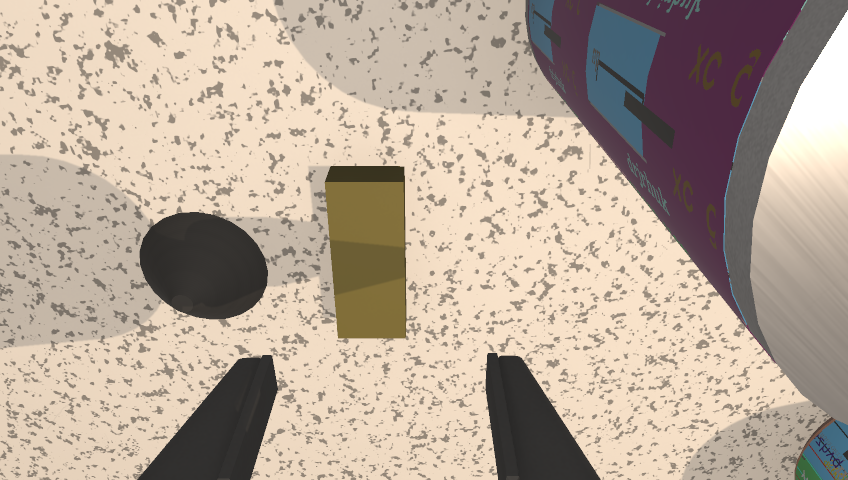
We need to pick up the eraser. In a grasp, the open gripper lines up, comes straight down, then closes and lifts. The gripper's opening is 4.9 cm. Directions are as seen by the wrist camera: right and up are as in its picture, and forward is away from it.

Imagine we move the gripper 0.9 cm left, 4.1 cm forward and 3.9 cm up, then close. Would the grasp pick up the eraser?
Yes.

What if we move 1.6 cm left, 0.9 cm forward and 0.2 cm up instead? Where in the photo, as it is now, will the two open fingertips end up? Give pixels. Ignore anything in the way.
(219, 356) and (416, 354)

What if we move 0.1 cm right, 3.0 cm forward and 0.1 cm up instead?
(306, 344) and (478, 343)
